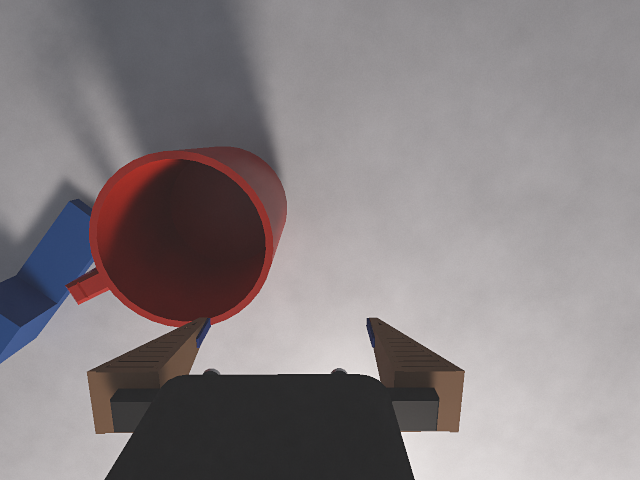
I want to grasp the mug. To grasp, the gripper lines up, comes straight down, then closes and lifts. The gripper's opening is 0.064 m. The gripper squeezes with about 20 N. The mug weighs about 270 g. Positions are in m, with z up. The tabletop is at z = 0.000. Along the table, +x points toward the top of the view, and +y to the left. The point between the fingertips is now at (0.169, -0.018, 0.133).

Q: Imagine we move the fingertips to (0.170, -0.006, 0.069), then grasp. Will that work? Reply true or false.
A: true

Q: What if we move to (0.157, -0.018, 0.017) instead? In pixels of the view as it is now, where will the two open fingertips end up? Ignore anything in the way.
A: (252, 264) and (345, 264)

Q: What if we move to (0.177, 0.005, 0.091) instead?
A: (183, 271) and (310, 271)

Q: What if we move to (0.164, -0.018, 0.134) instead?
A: (210, 333) and (366, 333)

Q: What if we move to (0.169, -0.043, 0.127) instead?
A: (272, 316) and (422, 316)

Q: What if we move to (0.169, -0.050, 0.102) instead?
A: (291, 294) and (423, 294)

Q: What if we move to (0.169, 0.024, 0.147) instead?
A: (88, 339) and (259, 339)

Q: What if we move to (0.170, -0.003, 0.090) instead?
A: (199, 282) and (325, 283)
